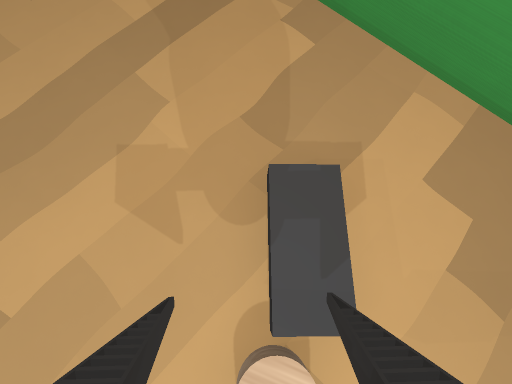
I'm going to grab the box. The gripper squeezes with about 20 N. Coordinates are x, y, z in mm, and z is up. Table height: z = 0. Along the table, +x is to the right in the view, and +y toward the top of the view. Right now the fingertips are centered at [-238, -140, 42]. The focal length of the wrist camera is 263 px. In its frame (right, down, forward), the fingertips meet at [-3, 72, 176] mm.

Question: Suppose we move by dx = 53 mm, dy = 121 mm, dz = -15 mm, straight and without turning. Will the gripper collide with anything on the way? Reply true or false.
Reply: false
